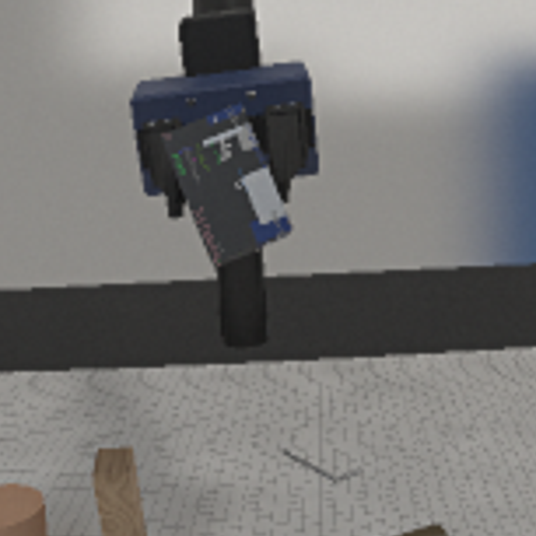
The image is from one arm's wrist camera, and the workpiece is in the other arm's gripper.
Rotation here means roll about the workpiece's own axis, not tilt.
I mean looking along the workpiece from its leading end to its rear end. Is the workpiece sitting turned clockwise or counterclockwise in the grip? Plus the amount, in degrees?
Counterclockwise, 15 degrees
